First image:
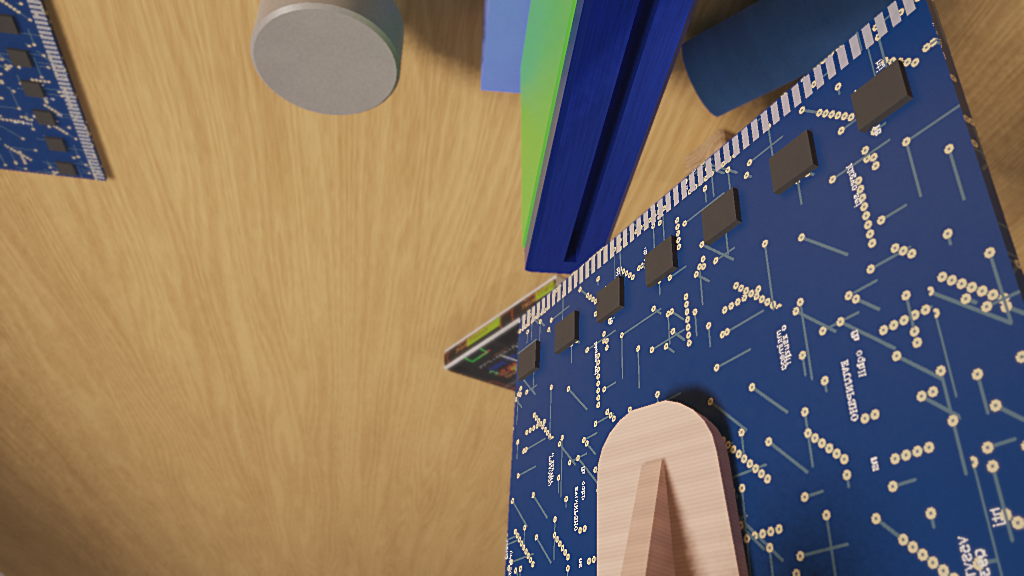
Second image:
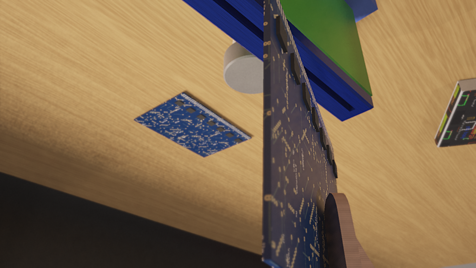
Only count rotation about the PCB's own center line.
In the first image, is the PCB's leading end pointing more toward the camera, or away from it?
Away
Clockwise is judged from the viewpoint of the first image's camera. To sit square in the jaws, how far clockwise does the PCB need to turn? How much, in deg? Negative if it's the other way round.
+21.3
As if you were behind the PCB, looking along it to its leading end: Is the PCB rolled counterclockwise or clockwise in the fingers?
Counterclockwise
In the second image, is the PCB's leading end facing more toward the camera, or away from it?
Away
